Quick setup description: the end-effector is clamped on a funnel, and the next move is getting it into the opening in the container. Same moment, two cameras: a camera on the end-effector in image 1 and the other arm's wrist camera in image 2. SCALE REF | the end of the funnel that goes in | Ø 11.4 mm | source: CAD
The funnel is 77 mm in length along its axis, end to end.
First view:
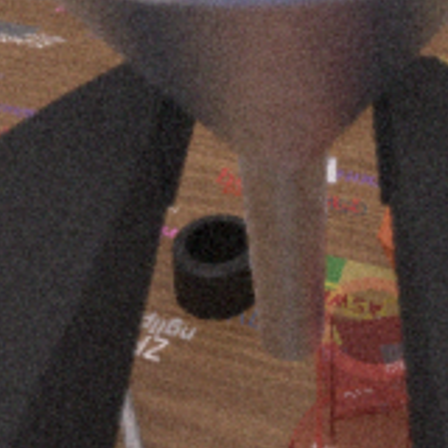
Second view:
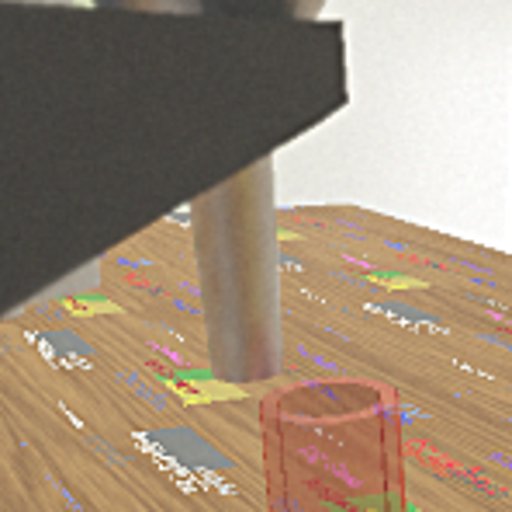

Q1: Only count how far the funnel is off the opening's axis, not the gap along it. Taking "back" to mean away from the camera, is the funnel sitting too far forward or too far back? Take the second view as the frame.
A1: too far back
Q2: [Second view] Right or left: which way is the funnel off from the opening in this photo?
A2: It's off to the left.
